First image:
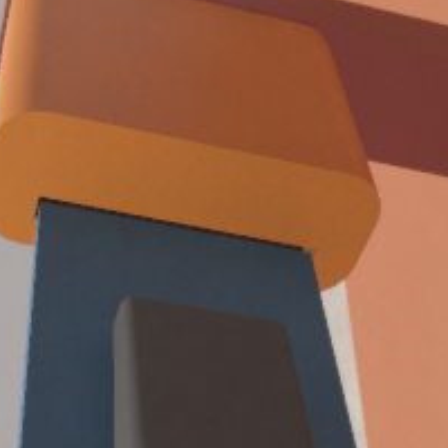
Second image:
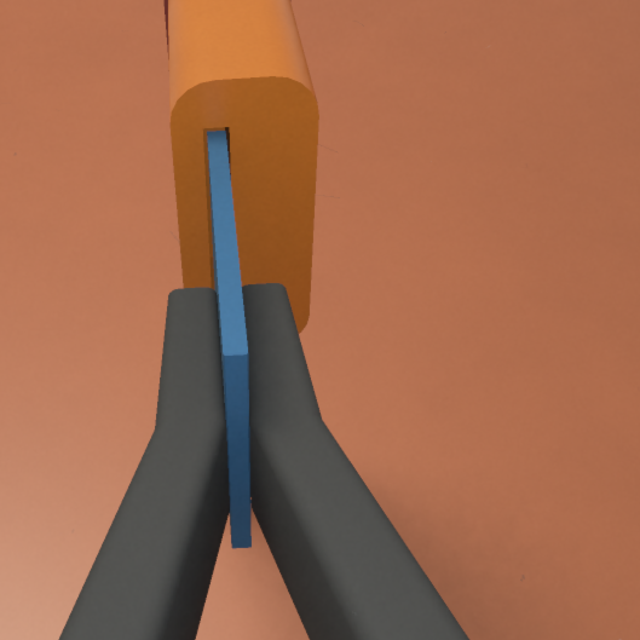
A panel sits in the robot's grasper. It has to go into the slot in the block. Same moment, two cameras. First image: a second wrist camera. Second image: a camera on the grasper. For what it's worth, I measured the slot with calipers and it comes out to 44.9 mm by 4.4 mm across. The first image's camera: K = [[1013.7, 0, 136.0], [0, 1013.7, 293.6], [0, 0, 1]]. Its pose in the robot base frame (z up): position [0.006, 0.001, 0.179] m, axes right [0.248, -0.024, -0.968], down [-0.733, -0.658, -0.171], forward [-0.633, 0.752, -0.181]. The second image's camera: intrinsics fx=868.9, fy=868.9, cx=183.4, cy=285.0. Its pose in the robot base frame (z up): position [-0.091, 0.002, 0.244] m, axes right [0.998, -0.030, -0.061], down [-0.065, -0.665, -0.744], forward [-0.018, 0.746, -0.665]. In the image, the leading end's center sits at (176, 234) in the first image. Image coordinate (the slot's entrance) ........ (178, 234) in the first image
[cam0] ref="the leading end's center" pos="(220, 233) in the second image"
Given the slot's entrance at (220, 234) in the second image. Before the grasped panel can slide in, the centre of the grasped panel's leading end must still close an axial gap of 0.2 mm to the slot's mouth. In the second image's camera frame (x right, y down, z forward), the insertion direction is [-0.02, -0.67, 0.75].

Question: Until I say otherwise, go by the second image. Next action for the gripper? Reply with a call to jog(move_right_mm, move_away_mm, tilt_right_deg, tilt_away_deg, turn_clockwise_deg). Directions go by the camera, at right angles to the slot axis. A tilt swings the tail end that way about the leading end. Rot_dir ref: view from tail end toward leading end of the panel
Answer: jog(0.0, 0.3, 0, 0, 0)
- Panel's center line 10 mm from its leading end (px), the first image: (179, 276)
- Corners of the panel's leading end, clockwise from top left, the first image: (40, 200), (310, 252), (303, 266), (37, 216)
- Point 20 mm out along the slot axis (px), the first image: (185, 322)
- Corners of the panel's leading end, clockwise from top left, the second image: (206, 130), (225, 129), (231, 319), (216, 320)
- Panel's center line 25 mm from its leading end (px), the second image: (228, 330)
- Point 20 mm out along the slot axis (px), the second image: (226, 309)
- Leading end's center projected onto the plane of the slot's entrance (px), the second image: (220, 233)
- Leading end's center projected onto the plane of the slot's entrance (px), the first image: (176, 234)
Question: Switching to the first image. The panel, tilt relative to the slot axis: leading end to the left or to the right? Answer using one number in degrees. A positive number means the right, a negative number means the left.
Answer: 0
